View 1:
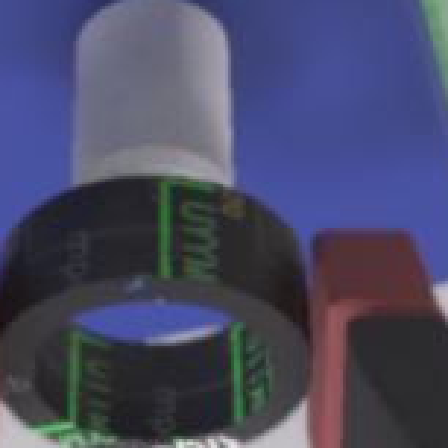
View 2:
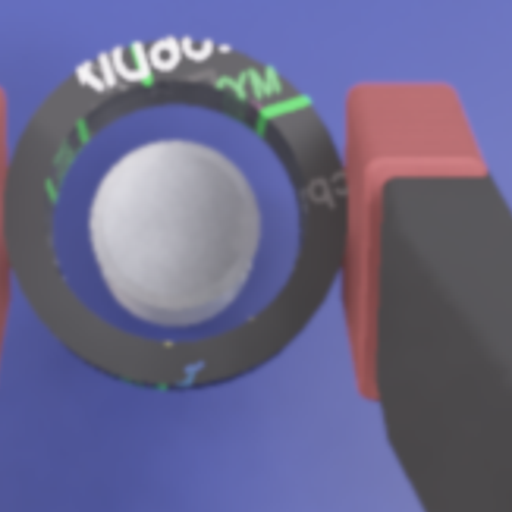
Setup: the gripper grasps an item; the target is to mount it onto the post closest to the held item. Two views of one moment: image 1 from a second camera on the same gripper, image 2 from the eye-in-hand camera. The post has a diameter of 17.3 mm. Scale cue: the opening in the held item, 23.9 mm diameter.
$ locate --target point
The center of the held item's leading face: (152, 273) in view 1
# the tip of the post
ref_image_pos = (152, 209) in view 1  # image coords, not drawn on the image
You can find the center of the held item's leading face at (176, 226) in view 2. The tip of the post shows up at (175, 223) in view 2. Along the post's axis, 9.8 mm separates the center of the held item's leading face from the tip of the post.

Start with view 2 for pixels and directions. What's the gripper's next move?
It's lined up and straight, so slide it straight on.
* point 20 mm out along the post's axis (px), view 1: (152, 364)
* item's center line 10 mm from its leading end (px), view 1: (152, 353)
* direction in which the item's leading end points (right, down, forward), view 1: [0.00, -0.76, 0.64]
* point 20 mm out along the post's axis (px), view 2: (175, 195)
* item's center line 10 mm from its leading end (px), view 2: (175, 212)
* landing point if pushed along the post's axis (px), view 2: (175, 238)
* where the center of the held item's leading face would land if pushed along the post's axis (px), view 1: (152, 200)
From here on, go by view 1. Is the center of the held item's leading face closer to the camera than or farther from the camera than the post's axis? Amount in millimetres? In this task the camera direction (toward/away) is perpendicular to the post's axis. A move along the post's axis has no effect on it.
closer, 1.6 mm
